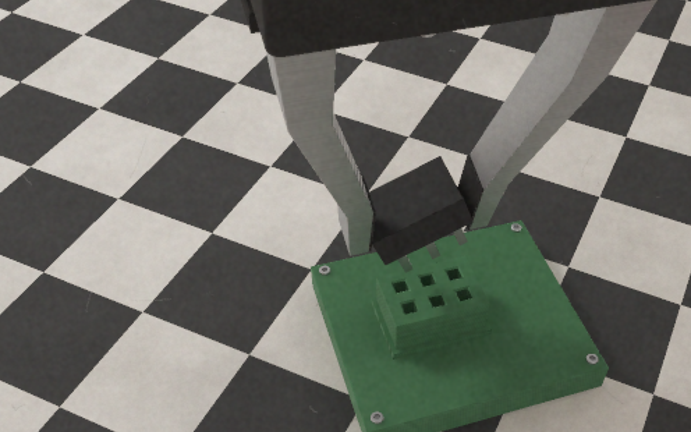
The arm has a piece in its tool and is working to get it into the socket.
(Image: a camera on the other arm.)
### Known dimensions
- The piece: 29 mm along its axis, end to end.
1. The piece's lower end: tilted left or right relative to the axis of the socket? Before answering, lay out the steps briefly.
Lower end at (430, 243)
20 mm back along its center line: (414, 213)
If it were straight, that would be at (432, 207)
The difference has a component of 17.4 px left
At about 2.62 px/mm, that's 17.4 / 2.62 = 6.6 mm
Its back end leans asin(6.6 / 20) = 19° that way, so its lower end points right
So: Right
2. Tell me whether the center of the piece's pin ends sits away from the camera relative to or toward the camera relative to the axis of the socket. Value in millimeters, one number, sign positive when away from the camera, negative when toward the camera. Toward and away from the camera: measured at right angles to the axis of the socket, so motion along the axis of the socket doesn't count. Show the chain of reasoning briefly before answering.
Lower end at (430, 243), socket at (432, 289)
Gap along the axis ≈ 21.1 mm
Pushed straight in, it lands at (428, 278)
Its miss has a component of 10.5 px away from the camera
Scale that way ≈ 1.79 px/mm
Offset = 10.5 / 1.79 = 5.9 mm
So: 5.9
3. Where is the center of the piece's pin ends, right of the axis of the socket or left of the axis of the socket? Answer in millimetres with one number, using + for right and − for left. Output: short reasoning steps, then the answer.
Lower end at (430, 243), socket at (432, 289)
Gap along the axis ≈ 21.1 mm
Pushed straight in, it lands at (428, 278)
Its miss has a component of 5.0 px left
Scale that way ≈ 2.37 px/mm
Offset = 5.0 / 2.37 = 2.1 mm
So: -2.1
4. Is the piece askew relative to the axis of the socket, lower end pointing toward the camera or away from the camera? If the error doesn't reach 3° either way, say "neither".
Away
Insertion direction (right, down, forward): [-0.04, 0.61, 0.79]
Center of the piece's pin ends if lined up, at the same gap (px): (434, 254)
